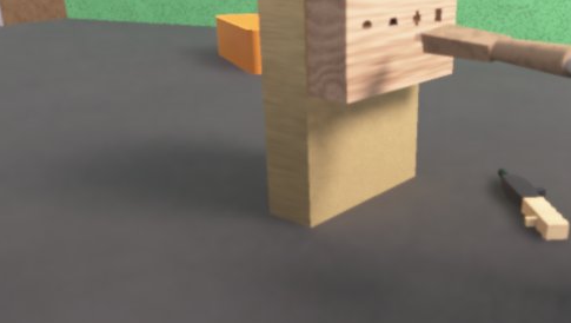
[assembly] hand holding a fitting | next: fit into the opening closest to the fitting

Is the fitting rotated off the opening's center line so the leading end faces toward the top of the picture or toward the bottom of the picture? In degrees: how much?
Up, 2°
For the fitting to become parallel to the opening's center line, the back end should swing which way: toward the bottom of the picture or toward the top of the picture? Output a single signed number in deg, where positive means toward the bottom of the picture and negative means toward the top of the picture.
-2
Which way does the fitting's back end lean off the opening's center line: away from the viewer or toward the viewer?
Toward
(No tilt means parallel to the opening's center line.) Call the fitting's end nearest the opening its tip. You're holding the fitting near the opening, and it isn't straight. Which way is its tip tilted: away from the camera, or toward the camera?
away
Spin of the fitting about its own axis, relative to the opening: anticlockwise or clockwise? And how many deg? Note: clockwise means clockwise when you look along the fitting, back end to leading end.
Can't tell exactly from this view: somewhere between 8° anticlockwise and 40° anticlockwise. A closer look or another angle would help.
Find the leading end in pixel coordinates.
(419, 35)
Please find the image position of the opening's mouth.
(393, 21)
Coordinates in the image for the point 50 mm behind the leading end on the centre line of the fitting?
(533, 55)
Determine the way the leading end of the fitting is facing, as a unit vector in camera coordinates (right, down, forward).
[-0.54, -0.32, 0.78]
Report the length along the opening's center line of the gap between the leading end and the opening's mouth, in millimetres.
11 mm
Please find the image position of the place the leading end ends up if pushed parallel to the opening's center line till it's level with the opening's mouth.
(393, 32)
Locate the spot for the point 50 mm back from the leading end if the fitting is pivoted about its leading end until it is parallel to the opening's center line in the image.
(569, 50)
